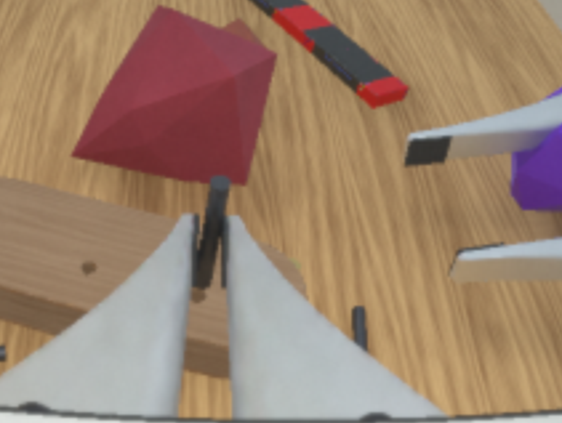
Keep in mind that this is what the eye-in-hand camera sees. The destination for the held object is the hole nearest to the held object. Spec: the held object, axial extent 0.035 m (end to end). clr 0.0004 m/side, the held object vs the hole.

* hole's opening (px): (196, 295)
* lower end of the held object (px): (202, 282)
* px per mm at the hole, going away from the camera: 2.9
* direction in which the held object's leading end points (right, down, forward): [-0.13, 0.71, 0.69]
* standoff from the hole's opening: 14.3 mm
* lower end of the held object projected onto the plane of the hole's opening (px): (194, 315)
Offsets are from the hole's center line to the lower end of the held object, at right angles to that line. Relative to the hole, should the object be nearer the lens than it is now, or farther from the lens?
Farther
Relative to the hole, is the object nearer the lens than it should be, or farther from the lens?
Nearer
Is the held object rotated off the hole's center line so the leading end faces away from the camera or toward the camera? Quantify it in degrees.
away, 2 degrees
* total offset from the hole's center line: 6.9 mm
